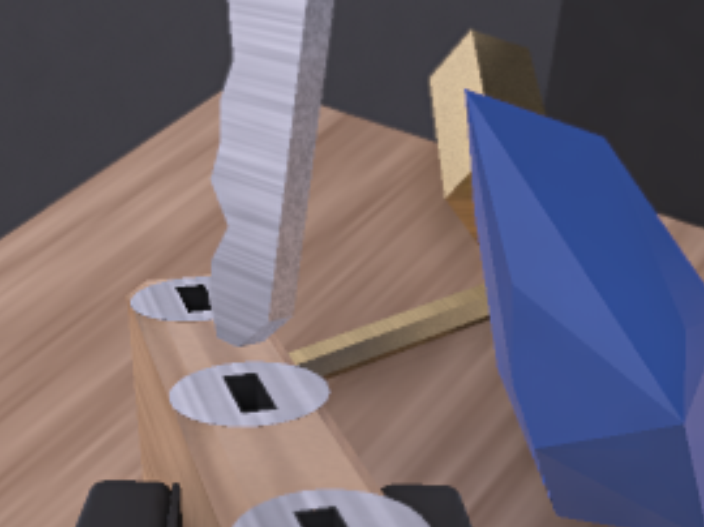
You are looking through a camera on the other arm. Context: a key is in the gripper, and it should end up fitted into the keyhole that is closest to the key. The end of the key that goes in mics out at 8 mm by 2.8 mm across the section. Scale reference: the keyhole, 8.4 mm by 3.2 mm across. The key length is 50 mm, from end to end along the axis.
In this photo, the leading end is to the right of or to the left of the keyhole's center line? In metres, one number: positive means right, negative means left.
-0.0005
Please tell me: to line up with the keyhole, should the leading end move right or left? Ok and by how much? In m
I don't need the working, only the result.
Right, 0.0005 m
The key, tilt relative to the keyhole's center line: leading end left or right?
Left
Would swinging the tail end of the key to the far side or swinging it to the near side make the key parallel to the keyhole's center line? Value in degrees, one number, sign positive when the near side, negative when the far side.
1.4
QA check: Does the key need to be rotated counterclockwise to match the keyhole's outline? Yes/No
No
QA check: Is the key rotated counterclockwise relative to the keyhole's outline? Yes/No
Yes
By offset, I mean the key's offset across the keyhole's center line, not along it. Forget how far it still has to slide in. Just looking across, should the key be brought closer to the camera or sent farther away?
farther away
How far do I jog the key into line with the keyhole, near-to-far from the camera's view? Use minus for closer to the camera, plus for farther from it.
+6.9 mm
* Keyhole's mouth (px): (249, 392)
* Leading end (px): (240, 339)
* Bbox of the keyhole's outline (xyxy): [221, 372, 277, 414]
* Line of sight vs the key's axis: 70.5°
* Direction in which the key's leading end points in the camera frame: [-0.09, 0.88, 0.46]
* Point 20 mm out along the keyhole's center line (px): (240, 161)
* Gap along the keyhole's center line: 0.0076 m
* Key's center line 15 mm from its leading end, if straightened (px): (232, 147)
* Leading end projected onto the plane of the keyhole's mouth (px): (243, 426)
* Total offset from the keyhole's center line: 0.0069 m
